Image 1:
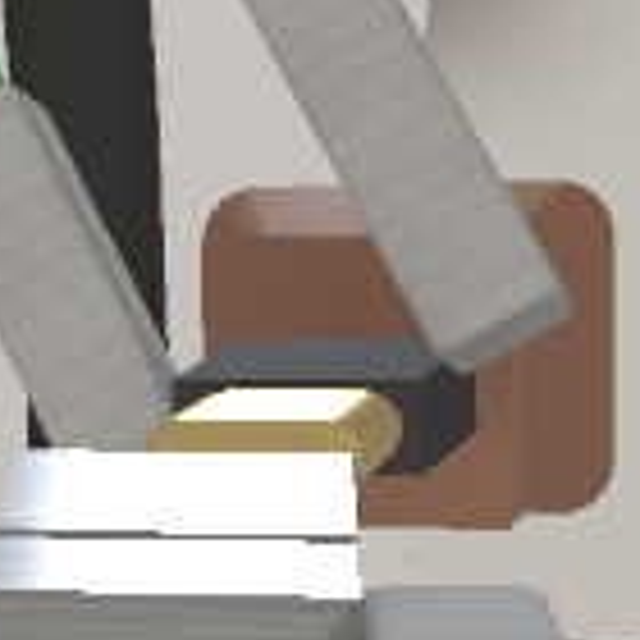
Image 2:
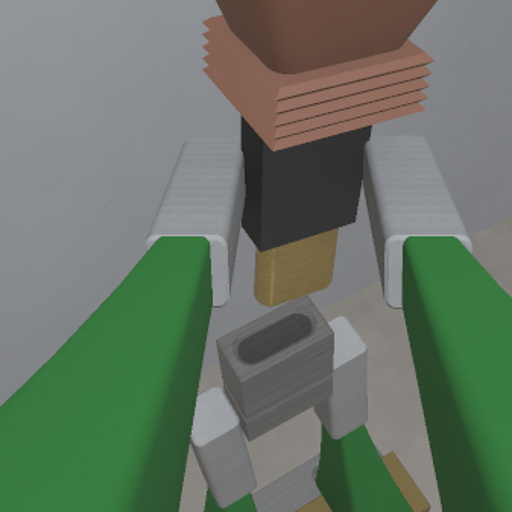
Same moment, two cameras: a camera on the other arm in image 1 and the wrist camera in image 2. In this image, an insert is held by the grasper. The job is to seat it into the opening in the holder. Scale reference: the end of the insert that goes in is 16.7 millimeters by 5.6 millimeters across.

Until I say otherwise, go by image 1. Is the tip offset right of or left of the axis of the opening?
Right

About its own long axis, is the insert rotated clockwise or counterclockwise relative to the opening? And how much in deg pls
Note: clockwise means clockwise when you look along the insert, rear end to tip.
Clockwise, 2.5°

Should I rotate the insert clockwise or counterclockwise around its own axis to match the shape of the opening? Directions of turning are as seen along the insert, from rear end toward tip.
Counterclockwise

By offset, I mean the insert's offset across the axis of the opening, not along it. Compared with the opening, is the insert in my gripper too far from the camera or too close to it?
It's too close to the camera.

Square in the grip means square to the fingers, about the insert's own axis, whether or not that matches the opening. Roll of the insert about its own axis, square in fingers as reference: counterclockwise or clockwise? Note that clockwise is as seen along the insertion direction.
Counterclockwise

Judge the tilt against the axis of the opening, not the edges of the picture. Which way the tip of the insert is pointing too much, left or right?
It points too much to the left.

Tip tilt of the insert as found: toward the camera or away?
As found, the tip is tilted 6.7° toward the camera.

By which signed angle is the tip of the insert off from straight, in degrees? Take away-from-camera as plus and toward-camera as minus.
-6.7°
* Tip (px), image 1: (253, 456)
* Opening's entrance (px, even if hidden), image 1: (183, 529)
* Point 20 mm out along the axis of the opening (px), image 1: (196, 447)
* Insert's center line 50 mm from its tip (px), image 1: (362, 379)
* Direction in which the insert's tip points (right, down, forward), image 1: [-0.31, 0.15, -0.94]
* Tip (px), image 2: (293, 288)
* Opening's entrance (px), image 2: (274, 335)
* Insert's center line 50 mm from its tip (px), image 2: (312, 67)
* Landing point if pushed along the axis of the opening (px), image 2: (294, 328)
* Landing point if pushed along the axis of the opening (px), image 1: (248, 520)
